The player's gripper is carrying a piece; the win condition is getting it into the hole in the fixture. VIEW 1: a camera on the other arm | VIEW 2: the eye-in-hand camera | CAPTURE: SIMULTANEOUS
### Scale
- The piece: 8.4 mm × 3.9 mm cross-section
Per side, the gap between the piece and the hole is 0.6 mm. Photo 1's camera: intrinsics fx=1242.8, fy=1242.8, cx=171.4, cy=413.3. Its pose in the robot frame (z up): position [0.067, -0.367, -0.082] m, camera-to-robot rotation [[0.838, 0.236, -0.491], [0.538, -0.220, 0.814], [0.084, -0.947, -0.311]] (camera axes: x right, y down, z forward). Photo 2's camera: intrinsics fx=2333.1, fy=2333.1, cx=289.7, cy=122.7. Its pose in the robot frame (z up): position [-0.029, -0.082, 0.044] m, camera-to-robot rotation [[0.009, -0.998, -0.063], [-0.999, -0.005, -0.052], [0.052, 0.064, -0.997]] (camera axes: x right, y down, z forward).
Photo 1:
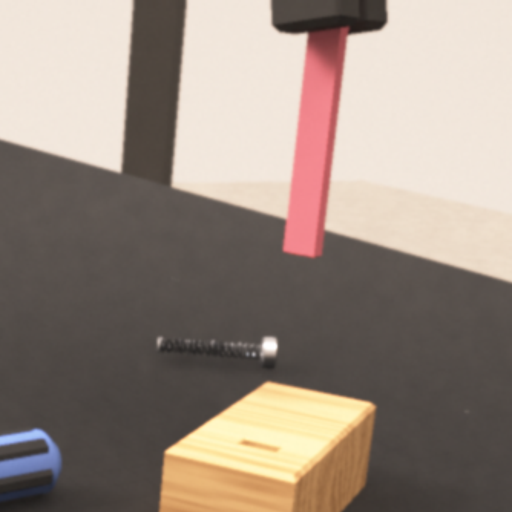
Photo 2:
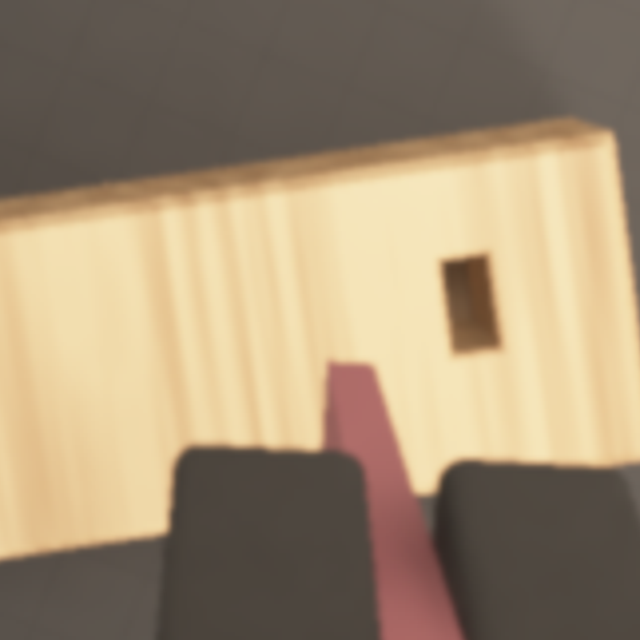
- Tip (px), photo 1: (302, 254)
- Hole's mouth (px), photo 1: (260, 444)
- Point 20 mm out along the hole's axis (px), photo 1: (269, 365)
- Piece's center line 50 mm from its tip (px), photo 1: (326, 39)
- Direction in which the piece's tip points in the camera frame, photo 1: [-0.09, 0.96, 0.28]
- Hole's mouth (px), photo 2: (470, 304)
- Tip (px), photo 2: (347, 413)
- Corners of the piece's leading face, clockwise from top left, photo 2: (325, 359), (374, 362), (368, 467), (319, 465)
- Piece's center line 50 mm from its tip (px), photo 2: (386, 592)
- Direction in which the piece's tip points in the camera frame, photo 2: [-0.02, -0.08, 1.00]
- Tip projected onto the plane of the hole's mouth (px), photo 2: (312, 327)
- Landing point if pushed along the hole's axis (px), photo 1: (281, 427)
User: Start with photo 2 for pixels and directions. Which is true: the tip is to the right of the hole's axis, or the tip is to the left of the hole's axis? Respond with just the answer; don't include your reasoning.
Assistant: Left
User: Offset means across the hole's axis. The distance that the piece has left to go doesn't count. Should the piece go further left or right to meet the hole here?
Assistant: right
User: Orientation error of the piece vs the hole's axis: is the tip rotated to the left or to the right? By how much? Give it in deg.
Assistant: Right, 1.7°
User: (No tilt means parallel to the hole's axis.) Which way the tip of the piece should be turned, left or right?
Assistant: It should be turned to the left.
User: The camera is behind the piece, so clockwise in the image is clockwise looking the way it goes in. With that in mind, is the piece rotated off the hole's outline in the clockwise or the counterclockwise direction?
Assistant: It's rotated off in the clockwise direction.
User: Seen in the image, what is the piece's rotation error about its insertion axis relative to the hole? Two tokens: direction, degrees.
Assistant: clockwise 11.5
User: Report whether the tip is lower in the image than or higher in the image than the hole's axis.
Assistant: Lower
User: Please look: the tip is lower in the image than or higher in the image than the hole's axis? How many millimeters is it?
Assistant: Lower, 2.2 mm
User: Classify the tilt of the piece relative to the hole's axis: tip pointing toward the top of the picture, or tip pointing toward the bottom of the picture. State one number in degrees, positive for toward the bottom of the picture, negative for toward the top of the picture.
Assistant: -1.0
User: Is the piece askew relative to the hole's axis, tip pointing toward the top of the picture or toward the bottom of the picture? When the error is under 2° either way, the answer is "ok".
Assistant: ok
